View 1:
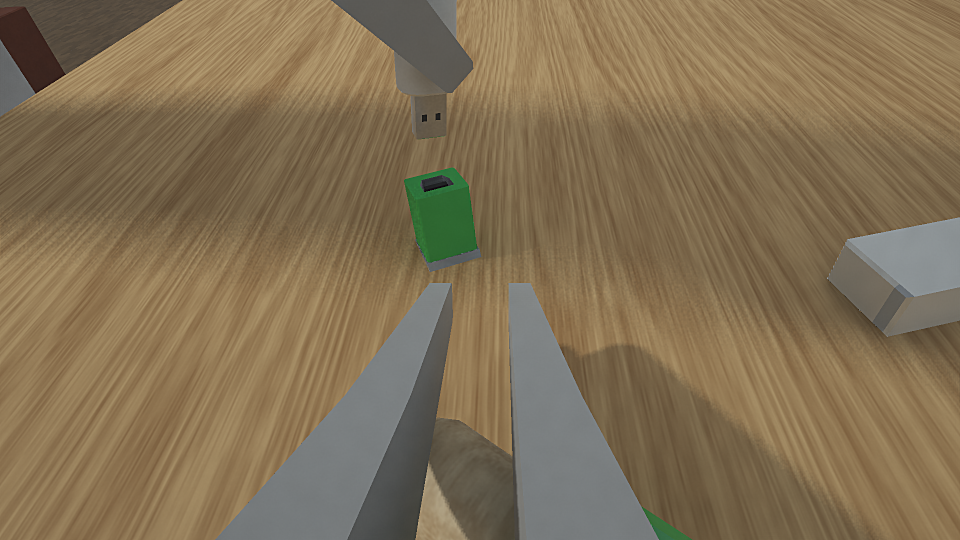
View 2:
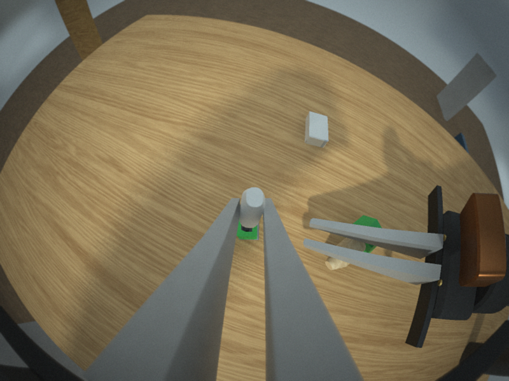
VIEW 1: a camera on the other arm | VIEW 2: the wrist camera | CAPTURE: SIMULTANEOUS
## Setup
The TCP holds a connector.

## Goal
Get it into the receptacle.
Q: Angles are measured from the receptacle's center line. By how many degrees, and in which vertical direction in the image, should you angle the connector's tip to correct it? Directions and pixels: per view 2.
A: 6° up

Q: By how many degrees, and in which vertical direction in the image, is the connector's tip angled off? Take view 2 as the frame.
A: 6° down

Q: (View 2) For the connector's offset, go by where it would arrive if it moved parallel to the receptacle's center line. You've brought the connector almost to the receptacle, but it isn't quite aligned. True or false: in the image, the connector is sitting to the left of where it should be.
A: False

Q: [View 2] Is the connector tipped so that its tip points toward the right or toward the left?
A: Its tip points toward the left.

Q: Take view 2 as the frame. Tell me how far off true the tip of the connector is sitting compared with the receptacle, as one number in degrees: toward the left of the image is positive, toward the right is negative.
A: 8°
